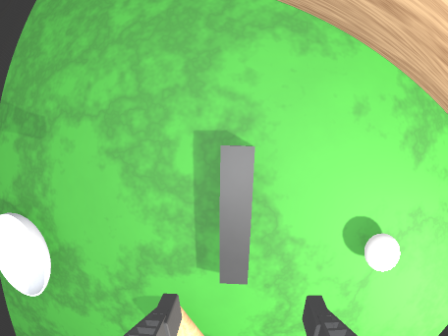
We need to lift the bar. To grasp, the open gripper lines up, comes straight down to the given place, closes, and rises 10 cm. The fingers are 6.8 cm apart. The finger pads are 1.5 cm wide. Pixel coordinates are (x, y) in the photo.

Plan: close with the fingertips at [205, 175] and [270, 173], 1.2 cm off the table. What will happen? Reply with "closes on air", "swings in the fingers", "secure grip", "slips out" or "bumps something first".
secure grip
